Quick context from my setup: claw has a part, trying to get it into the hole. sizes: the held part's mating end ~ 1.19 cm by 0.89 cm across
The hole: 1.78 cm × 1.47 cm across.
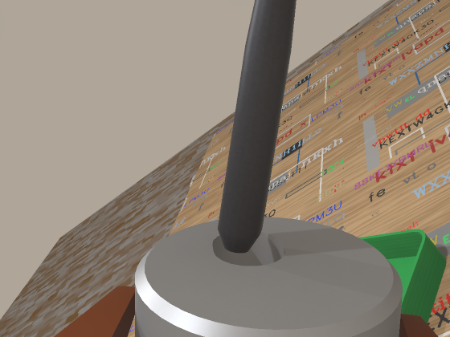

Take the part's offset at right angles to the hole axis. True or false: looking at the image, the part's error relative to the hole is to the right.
False

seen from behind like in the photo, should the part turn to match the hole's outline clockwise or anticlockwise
anticlockwise

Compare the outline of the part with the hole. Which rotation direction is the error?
Clockwise

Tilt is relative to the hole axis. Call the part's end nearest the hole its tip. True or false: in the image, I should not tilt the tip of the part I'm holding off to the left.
True
